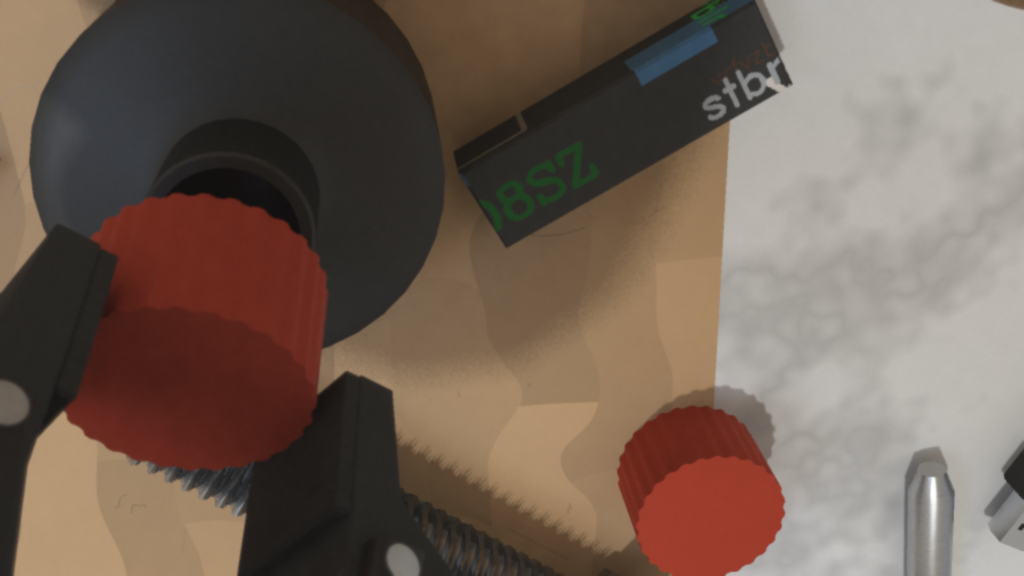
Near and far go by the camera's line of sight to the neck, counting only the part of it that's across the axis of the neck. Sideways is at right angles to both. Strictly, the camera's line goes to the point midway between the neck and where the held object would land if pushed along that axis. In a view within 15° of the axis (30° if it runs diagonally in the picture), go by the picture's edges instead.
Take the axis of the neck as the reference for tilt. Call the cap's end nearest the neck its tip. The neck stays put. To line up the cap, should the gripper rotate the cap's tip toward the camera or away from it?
Rotate the tip 20° away from the camera.

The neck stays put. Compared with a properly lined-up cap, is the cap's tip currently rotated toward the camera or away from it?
The tip is rotated 20° toward the camera.

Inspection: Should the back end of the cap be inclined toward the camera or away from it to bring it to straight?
The back end should be inclined 20° toward the camera.

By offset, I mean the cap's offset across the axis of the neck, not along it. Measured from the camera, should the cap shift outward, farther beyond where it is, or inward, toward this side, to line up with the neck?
Inward

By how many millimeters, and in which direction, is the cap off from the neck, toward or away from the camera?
2 mm away from the camera

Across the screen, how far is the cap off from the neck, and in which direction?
1 mm to the left
